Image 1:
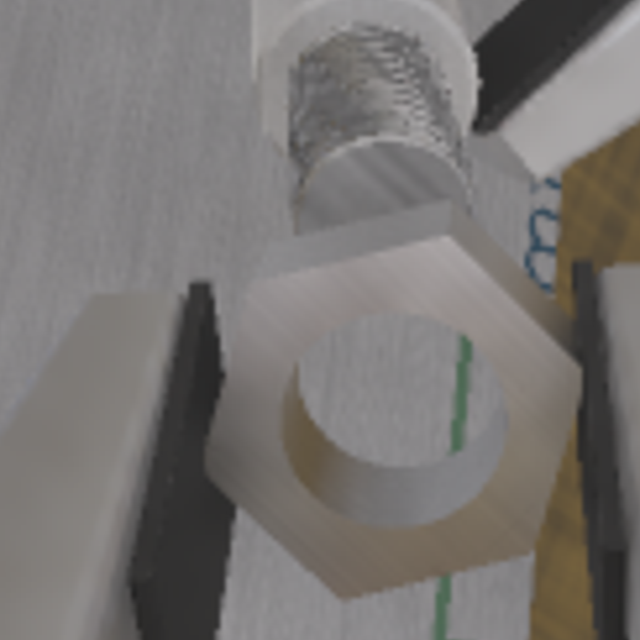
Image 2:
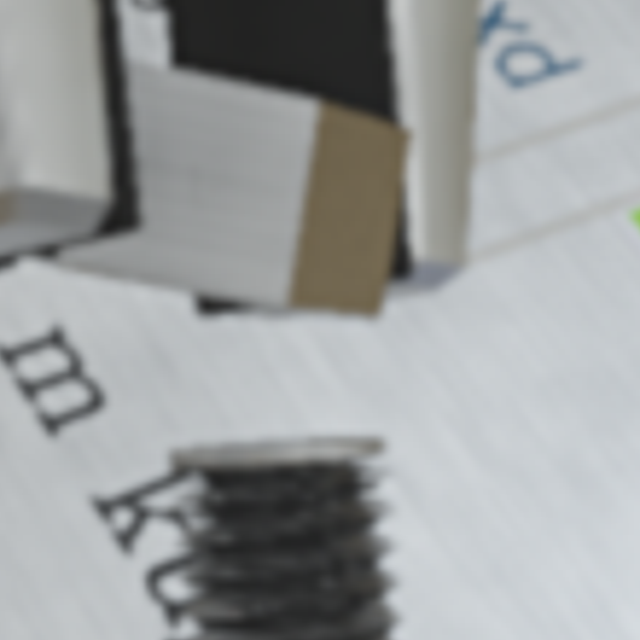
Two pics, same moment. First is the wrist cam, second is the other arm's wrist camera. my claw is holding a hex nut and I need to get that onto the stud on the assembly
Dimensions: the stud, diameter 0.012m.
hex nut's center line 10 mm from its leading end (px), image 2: (202, 88)
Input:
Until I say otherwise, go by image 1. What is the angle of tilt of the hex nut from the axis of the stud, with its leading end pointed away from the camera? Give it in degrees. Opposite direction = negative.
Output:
14.2
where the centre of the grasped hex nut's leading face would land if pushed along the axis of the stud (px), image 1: (392, 302)
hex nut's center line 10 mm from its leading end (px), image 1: (394, 420)
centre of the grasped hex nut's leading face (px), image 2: (173, 282)
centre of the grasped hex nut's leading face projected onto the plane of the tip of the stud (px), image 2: (190, 446)
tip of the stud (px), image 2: (277, 442)
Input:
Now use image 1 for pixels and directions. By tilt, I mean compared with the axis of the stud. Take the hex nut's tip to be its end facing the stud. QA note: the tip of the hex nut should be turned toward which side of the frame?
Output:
Left
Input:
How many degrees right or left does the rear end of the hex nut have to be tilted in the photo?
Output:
4.7° right.
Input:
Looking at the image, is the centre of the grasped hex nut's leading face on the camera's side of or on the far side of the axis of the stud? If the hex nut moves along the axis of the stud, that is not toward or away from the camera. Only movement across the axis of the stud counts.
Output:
far side
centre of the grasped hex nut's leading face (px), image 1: (402, 369)
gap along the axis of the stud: 8.6 mm
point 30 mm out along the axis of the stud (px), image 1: (425, 480)
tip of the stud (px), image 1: (386, 219)
